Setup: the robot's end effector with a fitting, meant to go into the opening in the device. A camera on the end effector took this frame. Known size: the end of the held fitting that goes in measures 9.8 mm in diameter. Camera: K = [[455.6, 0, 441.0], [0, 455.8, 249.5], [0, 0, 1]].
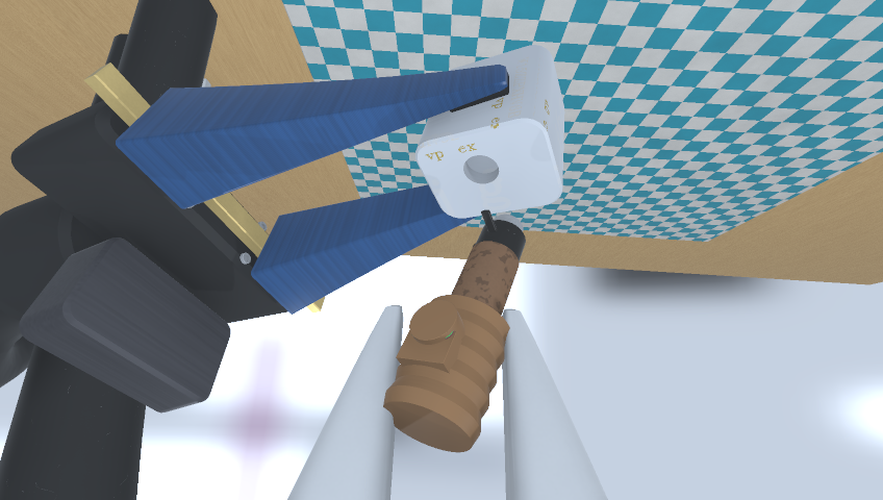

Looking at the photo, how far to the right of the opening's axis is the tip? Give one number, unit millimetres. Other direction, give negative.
11.1

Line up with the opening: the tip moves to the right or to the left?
Left

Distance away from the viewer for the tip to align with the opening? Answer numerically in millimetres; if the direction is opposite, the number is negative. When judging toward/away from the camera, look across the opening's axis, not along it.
-11.7

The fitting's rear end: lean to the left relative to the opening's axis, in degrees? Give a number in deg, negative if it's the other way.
10

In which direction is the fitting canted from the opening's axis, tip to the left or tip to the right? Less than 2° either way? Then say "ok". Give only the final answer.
Right

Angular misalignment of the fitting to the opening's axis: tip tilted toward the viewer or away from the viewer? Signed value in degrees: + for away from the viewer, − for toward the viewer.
1
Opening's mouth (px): [481, 169]
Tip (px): [508, 225]
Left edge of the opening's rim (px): [463, 167]
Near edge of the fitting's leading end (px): [510, 215]
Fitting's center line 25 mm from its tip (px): [484, 284]
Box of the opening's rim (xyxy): [463, 155, 498, 183]
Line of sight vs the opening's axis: 39°
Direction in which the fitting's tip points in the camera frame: [0.36, -0.69, 0.63]
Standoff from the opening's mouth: 10.5 mm
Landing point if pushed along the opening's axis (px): [511, 203]
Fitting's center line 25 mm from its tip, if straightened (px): [499, 289]
